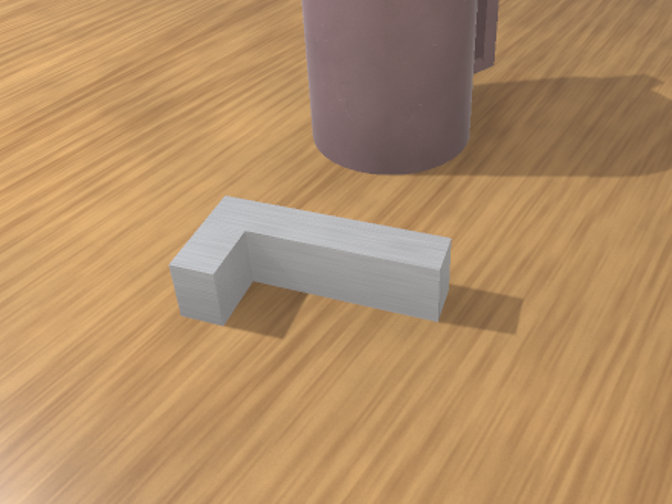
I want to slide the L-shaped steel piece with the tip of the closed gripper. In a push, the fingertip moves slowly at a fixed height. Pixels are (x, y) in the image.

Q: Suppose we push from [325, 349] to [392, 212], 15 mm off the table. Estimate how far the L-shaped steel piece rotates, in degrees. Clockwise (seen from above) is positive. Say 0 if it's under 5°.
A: -49
